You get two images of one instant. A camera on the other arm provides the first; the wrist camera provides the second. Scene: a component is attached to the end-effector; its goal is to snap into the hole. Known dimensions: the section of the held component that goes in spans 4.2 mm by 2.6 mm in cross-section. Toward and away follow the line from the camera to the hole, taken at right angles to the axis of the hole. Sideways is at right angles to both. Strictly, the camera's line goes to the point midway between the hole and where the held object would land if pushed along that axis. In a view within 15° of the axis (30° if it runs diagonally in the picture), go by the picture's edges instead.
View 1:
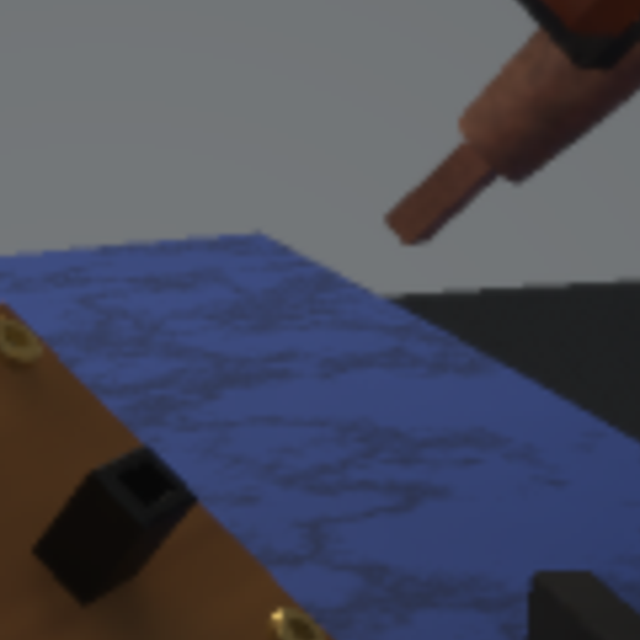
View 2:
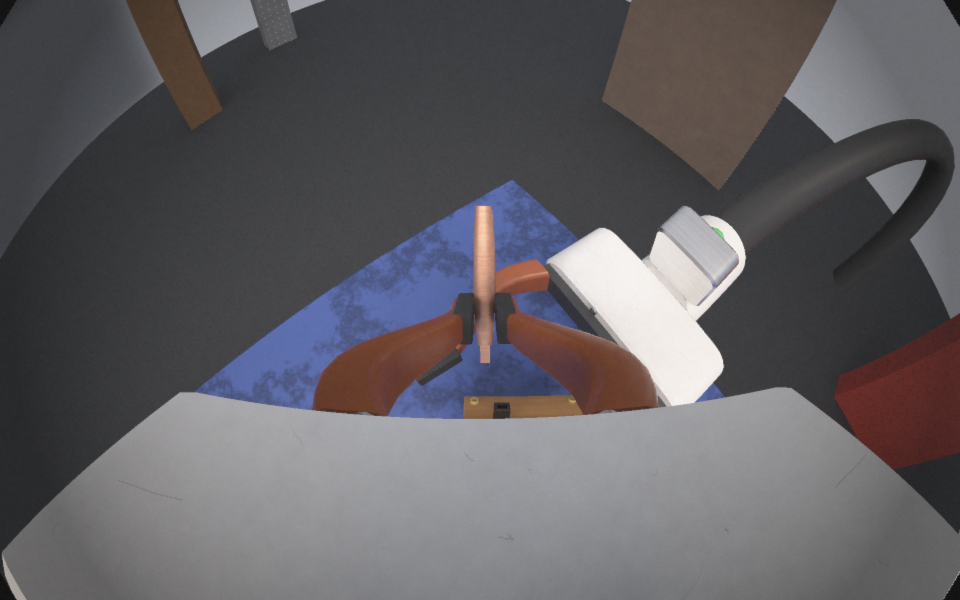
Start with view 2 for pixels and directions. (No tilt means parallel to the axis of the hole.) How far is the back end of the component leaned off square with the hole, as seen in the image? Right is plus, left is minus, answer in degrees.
-3°

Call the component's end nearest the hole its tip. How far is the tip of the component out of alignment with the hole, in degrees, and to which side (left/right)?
3 degrees, right

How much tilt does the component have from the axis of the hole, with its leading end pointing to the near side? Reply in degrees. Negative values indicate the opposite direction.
7

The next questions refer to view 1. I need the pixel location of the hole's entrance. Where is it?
[148, 481]

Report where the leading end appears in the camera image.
[404, 231]

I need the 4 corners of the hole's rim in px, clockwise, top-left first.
[116, 475], [150, 458], [179, 488], [146, 506]

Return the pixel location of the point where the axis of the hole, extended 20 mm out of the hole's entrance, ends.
[298, 288]

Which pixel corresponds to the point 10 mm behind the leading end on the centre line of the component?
[502, 139]

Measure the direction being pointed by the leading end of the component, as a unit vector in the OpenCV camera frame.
[-0.59, 0.53, 0.61]

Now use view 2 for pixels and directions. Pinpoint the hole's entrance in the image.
[502, 406]

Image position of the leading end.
[485, 361]

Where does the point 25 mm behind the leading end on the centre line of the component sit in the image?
[484, 307]

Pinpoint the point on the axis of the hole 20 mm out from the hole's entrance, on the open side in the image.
[504, 372]

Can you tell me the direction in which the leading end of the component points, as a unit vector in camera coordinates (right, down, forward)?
[0.01, 0.96, 0.27]

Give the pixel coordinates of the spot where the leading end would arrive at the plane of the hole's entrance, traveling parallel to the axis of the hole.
[483, 404]

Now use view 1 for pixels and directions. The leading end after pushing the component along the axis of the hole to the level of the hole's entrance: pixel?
[218, 461]
